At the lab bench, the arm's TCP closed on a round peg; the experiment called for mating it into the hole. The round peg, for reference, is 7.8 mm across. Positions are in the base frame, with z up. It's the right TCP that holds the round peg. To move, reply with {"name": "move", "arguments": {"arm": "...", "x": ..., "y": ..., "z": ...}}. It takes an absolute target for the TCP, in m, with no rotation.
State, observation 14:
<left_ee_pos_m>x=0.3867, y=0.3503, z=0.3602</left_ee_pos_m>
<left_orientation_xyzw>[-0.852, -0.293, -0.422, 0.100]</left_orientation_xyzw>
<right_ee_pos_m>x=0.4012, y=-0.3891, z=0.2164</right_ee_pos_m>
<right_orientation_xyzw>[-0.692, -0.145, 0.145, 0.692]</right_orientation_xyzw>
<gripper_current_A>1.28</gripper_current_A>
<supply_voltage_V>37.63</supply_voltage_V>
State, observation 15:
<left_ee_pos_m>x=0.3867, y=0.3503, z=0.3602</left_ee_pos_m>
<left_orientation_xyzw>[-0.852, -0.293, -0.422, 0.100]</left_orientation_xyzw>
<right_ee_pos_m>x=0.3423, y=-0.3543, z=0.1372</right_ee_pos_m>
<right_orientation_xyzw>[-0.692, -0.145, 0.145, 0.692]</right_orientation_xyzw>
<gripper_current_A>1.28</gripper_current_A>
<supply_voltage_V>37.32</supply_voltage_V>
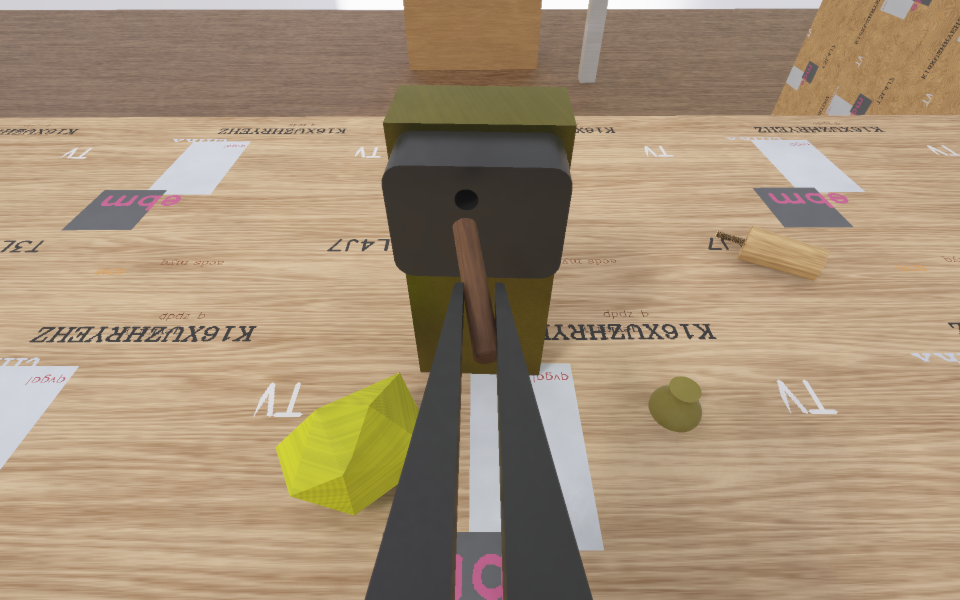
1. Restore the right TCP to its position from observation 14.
{"name": "move", "arguments": {"arm": "right", "x": 0.4012, "y": -0.3891, "z": 0.2164}}
